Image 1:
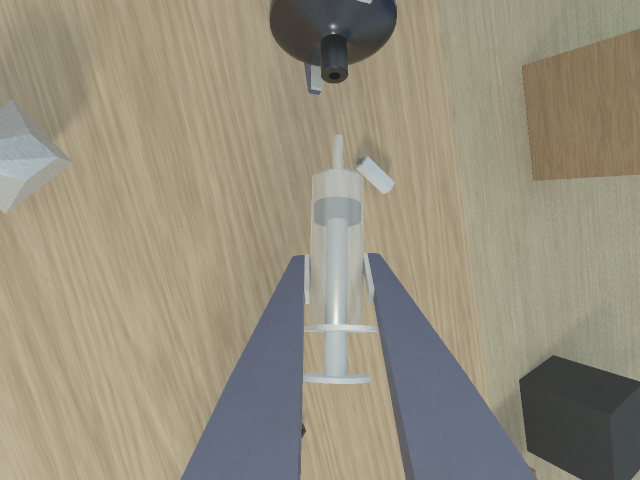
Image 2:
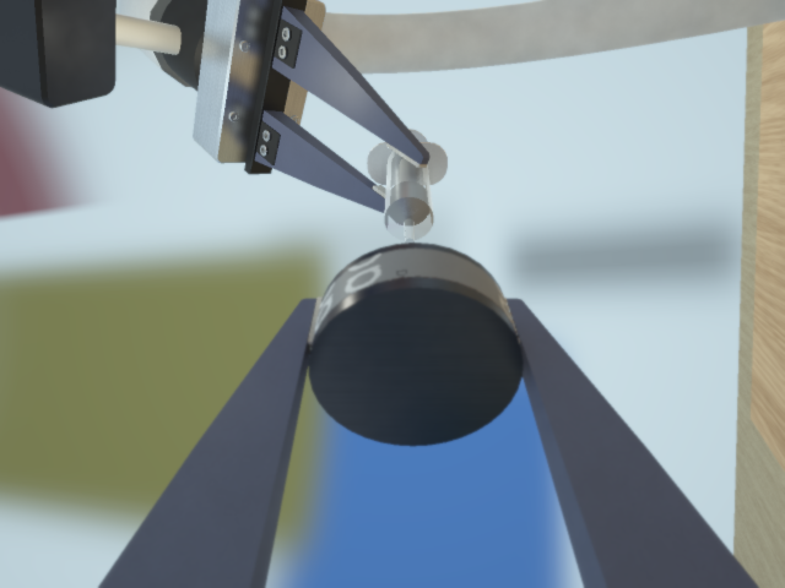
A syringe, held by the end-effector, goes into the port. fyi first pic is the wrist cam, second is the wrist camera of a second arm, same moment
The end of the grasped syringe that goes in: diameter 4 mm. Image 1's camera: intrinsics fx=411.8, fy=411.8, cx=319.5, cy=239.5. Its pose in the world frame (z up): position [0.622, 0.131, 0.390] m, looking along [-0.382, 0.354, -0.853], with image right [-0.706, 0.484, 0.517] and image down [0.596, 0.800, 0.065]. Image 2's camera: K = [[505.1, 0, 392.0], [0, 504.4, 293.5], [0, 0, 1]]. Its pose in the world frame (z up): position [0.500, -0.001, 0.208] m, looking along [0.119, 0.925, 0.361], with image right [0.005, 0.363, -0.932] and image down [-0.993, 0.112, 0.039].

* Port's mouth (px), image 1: x=334, y=75
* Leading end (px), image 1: x=338, y=136
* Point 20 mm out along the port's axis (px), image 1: x=336, y=124
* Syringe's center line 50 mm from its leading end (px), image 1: x=336, y=273
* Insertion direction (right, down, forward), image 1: [-0.02, -0.97, 0.24]
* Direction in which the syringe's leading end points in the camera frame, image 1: [0.02, -0.97, 0.24]
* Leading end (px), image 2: x=409, y=242
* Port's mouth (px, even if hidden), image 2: x=410, y=279
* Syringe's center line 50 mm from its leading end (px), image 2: x=407, y=181
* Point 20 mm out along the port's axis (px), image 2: x=408, y=246
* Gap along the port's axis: 24.6 mm
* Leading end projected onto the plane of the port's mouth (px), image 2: x=412, y=281
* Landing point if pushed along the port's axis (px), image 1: x=336, y=77

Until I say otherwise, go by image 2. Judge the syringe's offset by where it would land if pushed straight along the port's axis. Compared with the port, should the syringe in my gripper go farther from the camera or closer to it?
It should go closer to the camera.

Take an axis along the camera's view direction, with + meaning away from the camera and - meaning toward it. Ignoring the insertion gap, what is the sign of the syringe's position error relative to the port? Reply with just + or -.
+

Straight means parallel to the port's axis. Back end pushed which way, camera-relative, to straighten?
Away from the camera.

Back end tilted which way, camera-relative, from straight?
Toward the camera.

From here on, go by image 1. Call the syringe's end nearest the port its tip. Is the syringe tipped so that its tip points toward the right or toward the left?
Its tip points toward the right.

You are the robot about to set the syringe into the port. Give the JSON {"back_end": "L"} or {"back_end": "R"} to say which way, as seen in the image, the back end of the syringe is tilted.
{"back_end": "L"}
